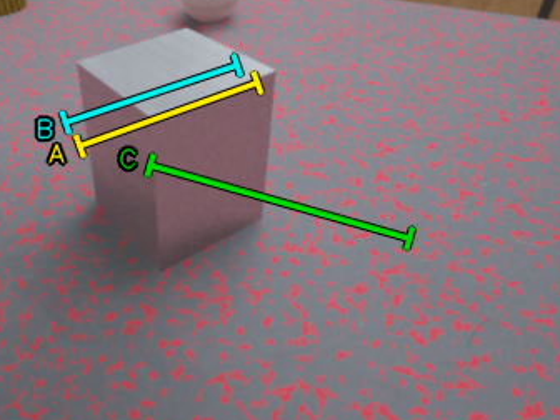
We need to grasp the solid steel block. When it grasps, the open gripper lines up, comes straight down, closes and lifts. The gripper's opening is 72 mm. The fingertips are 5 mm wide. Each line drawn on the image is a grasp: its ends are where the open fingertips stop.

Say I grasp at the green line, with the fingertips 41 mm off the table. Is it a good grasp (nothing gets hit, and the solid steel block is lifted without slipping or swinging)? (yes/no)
no
